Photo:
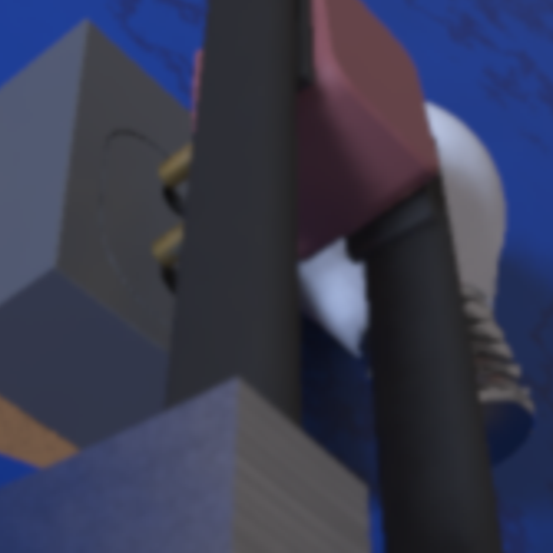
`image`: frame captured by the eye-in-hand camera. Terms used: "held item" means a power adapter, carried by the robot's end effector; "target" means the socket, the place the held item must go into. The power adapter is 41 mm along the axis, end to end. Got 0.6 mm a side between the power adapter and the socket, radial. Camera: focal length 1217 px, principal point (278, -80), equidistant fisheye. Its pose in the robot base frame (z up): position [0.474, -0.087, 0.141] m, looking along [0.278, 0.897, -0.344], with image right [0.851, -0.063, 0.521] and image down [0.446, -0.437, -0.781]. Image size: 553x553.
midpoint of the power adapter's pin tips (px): (163, 215)
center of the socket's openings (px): (174, 239)
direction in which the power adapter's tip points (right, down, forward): [-0.76, 0.60, 0.24]
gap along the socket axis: 3.3 mm
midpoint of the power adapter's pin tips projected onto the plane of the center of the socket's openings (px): (146, 226)
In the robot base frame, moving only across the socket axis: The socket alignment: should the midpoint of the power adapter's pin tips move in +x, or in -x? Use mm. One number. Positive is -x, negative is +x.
-5.8
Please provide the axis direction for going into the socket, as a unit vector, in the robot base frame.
[-0.32, 0.00, -0.95]
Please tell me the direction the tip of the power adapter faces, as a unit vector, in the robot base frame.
[-0.32, 0.00, -0.95]
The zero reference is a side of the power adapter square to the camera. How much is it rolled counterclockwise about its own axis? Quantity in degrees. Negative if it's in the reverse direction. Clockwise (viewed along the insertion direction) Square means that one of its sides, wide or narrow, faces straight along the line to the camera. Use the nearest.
28
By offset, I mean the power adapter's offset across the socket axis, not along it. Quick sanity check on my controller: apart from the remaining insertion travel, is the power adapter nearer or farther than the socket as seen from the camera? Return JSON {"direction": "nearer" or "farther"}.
{"direction": "nearer"}
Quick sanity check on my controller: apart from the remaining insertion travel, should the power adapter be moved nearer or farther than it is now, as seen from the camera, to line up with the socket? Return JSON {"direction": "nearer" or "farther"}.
{"direction": "farther"}
